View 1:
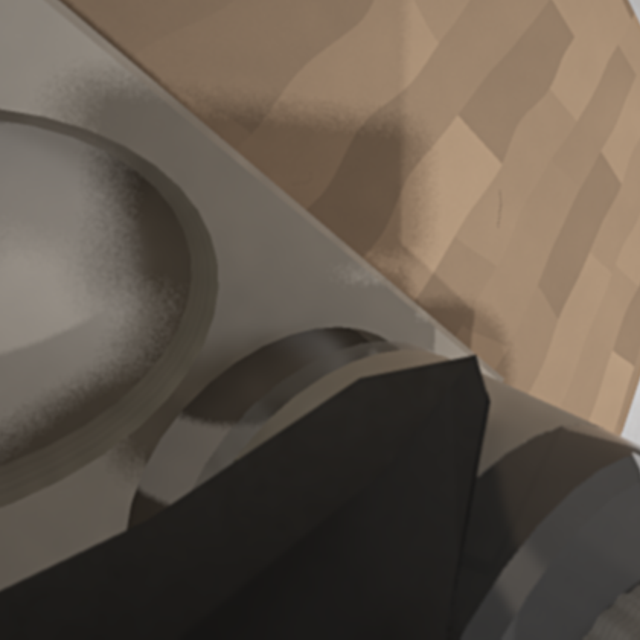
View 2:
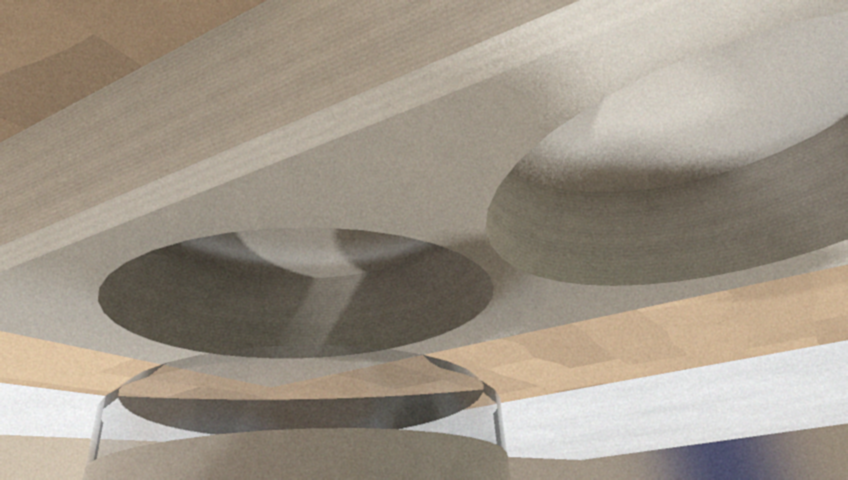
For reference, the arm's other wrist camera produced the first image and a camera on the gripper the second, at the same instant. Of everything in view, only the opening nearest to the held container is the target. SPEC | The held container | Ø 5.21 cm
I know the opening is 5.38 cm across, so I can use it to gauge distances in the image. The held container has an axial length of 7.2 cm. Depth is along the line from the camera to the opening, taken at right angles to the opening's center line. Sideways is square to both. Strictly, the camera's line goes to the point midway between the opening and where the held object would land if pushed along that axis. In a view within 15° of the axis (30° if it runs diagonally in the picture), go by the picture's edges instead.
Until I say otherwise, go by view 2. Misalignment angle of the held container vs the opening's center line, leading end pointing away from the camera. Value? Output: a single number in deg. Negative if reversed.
+4
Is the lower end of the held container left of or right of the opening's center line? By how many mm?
0.3 mm right
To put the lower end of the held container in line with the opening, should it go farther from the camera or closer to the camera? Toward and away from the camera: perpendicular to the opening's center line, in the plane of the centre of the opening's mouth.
closer
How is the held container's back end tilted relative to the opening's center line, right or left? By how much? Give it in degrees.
2° left
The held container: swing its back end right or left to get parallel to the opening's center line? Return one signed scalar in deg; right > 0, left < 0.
+2
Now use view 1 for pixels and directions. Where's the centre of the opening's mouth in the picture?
(308, 468)
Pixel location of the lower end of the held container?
(350, 484)
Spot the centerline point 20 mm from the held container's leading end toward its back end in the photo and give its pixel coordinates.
(406, 538)
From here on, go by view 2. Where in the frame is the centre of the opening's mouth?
(307, 310)
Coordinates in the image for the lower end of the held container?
(310, 403)
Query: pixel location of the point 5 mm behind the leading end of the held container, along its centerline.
(309, 440)
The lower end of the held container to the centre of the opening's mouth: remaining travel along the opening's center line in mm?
12.8 mm
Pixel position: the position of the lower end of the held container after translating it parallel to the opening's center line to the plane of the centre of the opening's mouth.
(309, 314)
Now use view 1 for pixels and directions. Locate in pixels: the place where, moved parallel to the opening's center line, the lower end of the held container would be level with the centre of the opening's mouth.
(317, 460)
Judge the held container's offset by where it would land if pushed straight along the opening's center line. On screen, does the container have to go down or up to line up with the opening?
Down
